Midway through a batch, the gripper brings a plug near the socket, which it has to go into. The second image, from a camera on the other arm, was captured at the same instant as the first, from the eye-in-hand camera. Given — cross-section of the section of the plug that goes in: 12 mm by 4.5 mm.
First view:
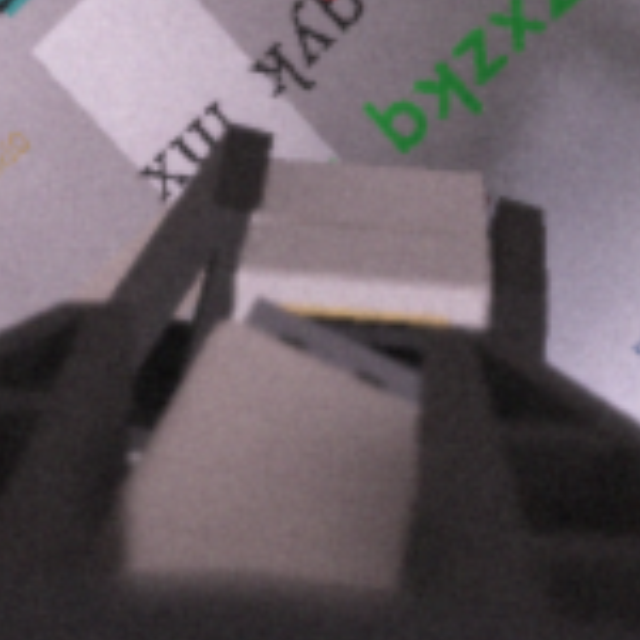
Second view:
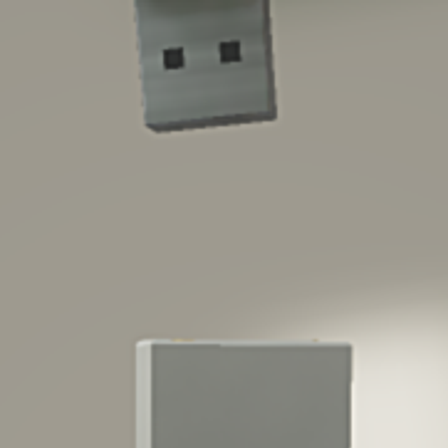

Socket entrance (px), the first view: (358, 349)
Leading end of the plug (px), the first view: (327, 364)
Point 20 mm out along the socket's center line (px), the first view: (349, 444)
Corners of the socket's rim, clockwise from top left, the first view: (276, 310), (446, 323), (440, 387), (272, 373)
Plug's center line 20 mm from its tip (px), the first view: (283, 473)
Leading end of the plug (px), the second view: (211, 123)
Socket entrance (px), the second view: (241, 341)
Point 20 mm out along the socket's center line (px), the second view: (242, 116)
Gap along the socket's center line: 20.1 mm
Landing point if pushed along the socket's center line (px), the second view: (211, 341)
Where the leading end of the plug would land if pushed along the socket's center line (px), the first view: (339, 275)

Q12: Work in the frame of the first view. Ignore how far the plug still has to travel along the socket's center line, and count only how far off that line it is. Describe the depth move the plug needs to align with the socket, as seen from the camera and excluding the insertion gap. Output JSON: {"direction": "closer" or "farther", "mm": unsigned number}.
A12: {"direction": "farther", "mm": 5.3}

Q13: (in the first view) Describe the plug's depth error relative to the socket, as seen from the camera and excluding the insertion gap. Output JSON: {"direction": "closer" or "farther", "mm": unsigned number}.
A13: {"direction": "closer", "mm": 5.3}

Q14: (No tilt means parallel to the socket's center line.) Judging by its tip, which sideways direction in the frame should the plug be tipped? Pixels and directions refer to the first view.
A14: Left

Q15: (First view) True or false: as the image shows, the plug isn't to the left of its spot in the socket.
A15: False

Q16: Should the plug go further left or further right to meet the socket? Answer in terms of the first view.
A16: right

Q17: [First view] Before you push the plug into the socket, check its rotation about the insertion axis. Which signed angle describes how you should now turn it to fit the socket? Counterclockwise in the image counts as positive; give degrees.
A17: +21.3°

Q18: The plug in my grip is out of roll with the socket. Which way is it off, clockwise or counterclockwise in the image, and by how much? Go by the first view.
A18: Clockwise, by 21.3°.

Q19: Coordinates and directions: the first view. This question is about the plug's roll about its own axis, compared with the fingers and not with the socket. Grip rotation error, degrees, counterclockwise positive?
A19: -21.3°
